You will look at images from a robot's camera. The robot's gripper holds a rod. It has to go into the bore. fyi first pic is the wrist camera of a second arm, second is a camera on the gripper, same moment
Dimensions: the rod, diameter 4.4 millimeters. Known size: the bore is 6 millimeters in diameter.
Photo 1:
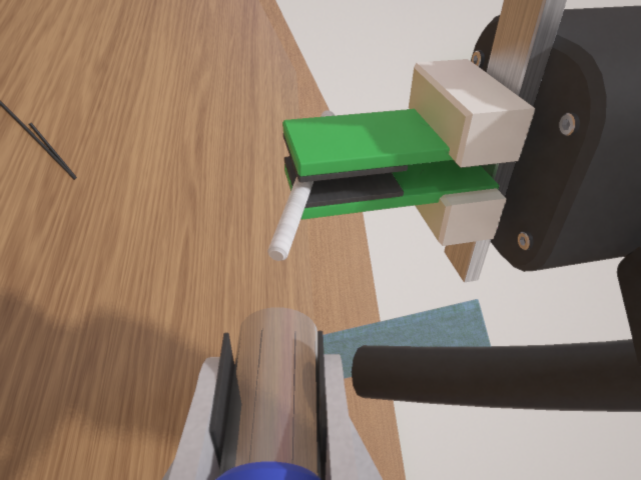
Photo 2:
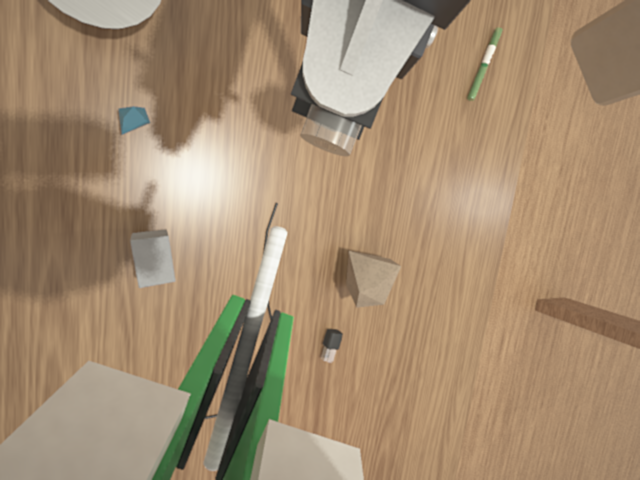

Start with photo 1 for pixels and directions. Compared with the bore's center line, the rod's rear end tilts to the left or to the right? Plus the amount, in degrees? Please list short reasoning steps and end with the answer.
Tip at [276, 255]
20 mm back along its center line: [298, 196]
If it were straight, that would be at [280, 201]
The difference has a component of 17.6 px to the right
At about 4.09 px/mm, that's 17.6 / 4.09 = 4.3 mm
Its rear end leans asin(4.3 / 20) = 12° that way, so its tip points to the left
Answer: Right, 12 degrees
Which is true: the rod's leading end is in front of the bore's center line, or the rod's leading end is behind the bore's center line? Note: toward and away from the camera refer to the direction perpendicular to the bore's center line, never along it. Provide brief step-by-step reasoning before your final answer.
Photo 1: tip at [276, 255], bore at [278, 333]
Photo 2: tip at [279, 228], bore at [324, 145]
Let g be the gap along the axis, d the offset away from photo 1's camera, and s the offset to the right in photo 1
s ≈ -1.3 mm
In photo 1 it looks 16.3 mm out along the axis: 0.78 g - 0.63 d - 0.01 s = 16.3
In photo 2 it looks -3.2 mm across the axis (right is positive): -1.0 d - 0.07 s = -3.2
Solving: g = 23.5 mm, d = 3.3 mm
Answer: Behind
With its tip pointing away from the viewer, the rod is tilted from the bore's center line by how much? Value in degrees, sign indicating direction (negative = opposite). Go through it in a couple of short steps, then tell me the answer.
Tip at [276, 255]
20 mm back along its center line: [298, 196]
If it were straight, that would be at [280, 201]
The difference has a component of 7.5 px toward the viewer
At about 3.34 px/mm, that's 7.5 / 3.34 = 2.2 mm
Its rear end leans asin(2.2 / 20) = 6° that way, so its tip points away from the viewer
Answer: 6
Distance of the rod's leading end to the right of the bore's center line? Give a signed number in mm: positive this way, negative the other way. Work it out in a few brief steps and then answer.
Tip at [276, 255], bore at [278, 333]
Gap along the axis ≈ 23.5 mm
Pushed straight in, it lands at [270, 344]
Its miss has a component of 7.8 px to the left
Scale that way ≈ 5.78 px/mm
Offset = 7.8 / 5.78 = 1.3 mm
Answer: -1.3
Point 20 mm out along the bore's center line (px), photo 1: [283, 255]
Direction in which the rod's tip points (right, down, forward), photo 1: [-0.20, 0.70, -0.69]
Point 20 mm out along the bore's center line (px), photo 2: [296, 220]
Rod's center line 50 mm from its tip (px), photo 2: [222, 429]
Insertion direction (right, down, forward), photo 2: [0.37, -0.93, -0.07]
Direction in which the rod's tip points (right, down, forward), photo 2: [0.25, -0.96, 0.15]
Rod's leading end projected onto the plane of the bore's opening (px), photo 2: [312, 141]
